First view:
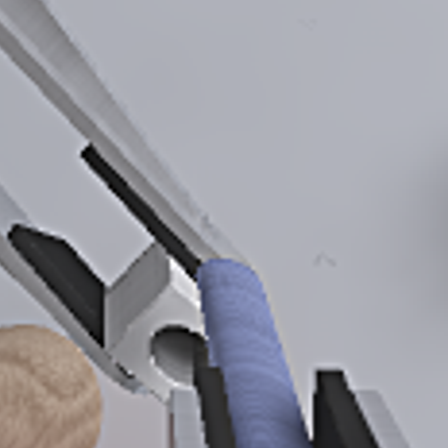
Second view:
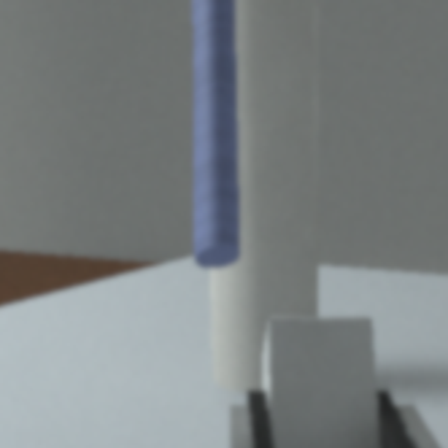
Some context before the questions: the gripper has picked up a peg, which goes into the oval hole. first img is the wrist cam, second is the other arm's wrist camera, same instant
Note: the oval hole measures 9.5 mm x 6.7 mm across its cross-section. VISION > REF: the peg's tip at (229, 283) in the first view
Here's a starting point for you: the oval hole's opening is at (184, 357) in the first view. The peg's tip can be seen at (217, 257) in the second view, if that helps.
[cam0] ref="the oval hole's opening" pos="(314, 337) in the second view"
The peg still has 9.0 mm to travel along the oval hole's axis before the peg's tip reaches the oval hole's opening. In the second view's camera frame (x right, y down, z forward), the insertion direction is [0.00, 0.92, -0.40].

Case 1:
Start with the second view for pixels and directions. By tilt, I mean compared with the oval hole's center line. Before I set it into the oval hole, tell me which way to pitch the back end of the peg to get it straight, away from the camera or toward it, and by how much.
Away from the camera by 2°
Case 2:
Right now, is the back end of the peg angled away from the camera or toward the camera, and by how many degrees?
Toward the camera, 2 degrees
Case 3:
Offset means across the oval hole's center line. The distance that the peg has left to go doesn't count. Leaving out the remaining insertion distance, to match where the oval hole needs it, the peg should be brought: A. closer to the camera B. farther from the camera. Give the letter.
B
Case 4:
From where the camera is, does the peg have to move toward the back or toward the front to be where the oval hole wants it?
back
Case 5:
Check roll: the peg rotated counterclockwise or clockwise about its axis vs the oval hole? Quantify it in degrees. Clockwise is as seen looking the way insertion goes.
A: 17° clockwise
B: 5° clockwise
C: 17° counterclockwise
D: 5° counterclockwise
C
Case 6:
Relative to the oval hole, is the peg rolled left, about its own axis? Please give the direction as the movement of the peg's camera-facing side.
No
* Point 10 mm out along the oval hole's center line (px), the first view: (188, 386)
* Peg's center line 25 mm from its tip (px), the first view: (245, 351)
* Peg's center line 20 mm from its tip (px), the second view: (215, 117)
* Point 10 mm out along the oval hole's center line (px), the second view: (312, 265)
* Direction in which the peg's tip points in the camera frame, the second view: [0.01, 0.93, -0.37]
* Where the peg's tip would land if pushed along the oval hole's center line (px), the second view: (217, 324)
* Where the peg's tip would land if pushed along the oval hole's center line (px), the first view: (223, 261)
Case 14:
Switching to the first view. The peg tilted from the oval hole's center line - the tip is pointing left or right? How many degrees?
0°
